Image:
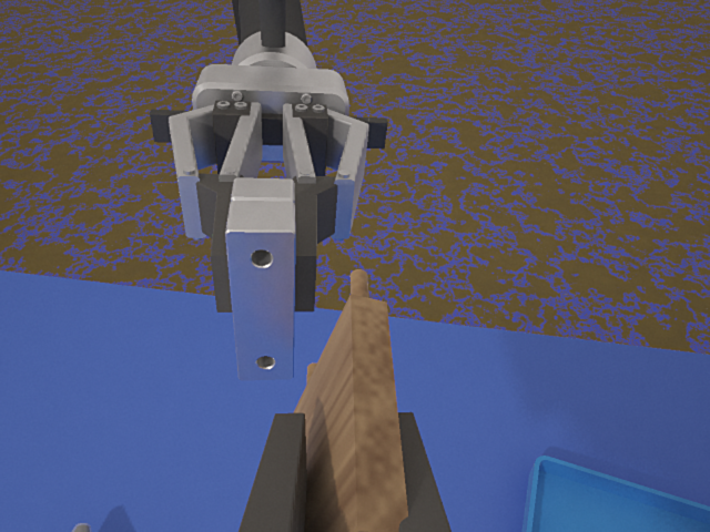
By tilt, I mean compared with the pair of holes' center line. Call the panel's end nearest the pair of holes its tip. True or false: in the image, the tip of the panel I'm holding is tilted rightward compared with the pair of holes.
True
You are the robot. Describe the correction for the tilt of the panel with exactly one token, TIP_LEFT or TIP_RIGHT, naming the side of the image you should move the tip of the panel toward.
TIP_LEFT
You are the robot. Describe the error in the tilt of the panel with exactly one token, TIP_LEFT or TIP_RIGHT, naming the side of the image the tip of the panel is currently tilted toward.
TIP_RIGHT
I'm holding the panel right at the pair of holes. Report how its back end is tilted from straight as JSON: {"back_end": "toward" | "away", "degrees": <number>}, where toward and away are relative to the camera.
{"back_end": "away", "degrees": 4}
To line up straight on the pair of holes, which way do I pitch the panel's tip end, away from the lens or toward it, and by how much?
Away from the lens, 4°
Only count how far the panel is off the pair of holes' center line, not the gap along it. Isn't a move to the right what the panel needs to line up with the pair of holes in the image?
No
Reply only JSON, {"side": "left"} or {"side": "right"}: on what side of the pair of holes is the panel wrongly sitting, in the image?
{"side": "right"}
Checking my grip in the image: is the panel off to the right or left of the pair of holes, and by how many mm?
Right, 21 mm
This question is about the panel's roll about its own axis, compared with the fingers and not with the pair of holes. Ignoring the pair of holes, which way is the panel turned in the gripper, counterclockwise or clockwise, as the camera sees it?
It's turned clockwise in the gripper.
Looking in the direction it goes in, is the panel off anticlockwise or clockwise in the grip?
clockwise
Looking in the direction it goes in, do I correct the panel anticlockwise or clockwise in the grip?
anticlockwise
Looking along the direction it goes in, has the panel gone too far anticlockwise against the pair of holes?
No
